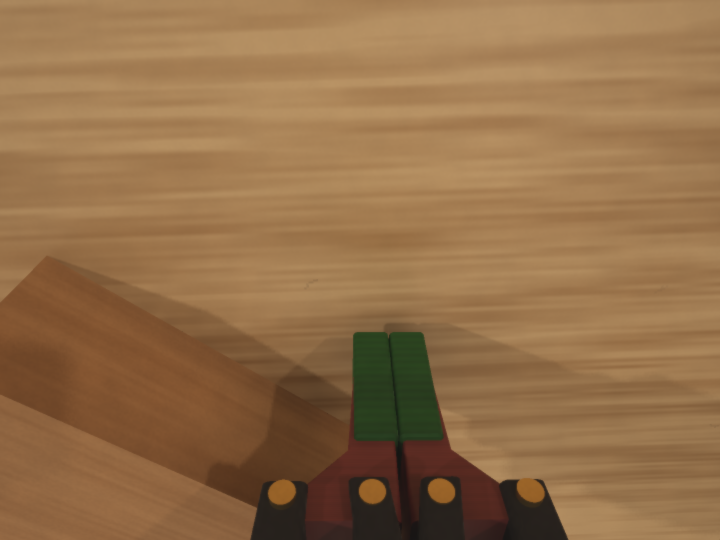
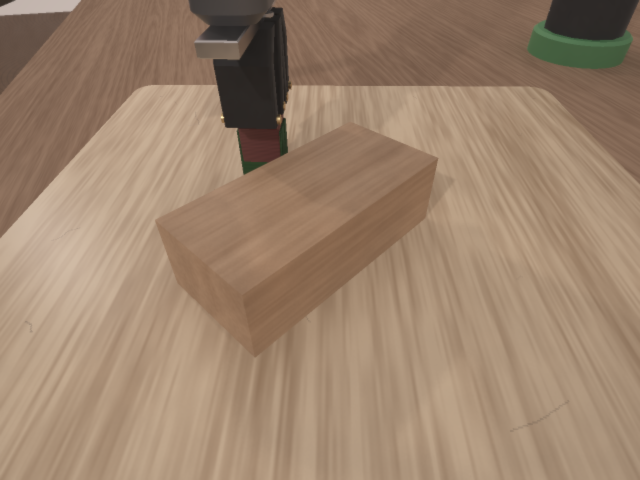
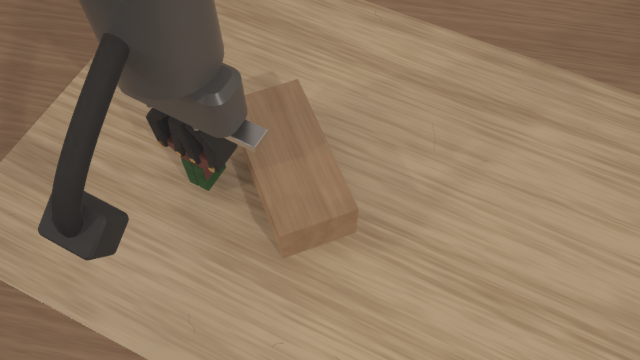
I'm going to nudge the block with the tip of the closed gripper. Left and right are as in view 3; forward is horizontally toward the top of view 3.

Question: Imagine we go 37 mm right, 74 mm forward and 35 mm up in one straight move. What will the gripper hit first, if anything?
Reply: The block
